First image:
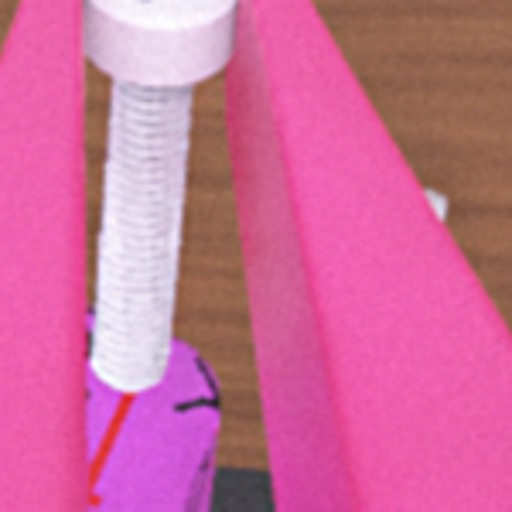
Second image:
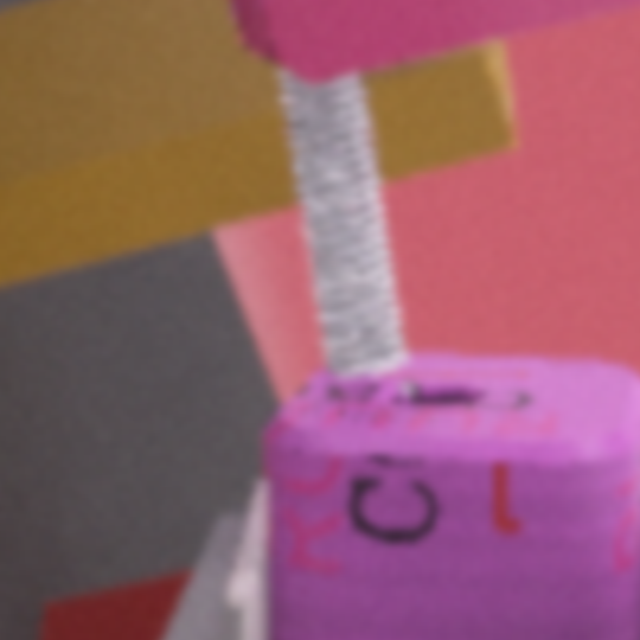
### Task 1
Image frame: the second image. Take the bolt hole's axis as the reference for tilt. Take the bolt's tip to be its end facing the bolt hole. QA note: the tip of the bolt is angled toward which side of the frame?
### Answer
Right

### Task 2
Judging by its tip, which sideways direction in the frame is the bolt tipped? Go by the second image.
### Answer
Right

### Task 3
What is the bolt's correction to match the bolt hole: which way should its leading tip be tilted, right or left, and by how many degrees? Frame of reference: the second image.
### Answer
Left, 9 degrees

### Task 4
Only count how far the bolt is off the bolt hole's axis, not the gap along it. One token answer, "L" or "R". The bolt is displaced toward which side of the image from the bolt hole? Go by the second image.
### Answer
L

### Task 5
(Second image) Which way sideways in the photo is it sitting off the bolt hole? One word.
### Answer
left

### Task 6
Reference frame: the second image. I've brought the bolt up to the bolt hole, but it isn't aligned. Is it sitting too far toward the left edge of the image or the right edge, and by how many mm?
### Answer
The left edge, 5 mm

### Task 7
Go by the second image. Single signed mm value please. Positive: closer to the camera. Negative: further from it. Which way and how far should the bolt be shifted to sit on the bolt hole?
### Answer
6

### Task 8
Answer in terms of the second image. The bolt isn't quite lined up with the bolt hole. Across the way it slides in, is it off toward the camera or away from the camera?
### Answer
away

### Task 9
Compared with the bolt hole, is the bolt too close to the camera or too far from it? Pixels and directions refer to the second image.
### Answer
Too far
